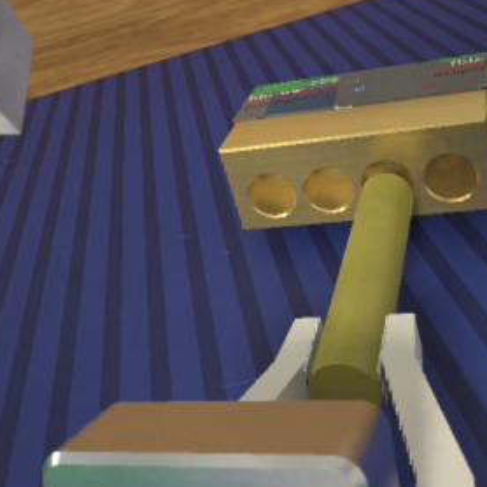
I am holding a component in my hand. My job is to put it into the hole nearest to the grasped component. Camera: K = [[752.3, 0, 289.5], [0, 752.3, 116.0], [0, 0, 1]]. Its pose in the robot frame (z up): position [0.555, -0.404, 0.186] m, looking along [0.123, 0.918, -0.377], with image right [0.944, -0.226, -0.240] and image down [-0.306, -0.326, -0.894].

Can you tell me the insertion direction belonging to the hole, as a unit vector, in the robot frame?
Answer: [0.45, 0.89, 0.00]

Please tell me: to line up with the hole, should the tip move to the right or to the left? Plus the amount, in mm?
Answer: Left, 1.1 mm

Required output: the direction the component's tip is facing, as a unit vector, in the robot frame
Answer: [0.45, 0.89, 0.00]

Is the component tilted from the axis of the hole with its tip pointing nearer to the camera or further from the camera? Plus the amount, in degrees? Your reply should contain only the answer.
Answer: 0°

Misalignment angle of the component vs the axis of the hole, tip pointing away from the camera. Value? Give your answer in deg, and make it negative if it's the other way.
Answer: 0
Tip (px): (387, 195)
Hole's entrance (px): (387, 184)
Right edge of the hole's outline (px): (412, 190)
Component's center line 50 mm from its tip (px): (371, 268)
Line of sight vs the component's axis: 32°
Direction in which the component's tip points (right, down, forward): [0.23, -0.43, 0.88]
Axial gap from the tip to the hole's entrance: 10.5 mm
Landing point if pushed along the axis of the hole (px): (390, 182)
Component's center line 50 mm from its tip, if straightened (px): (371, 269)
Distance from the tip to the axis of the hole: 1.5 mm
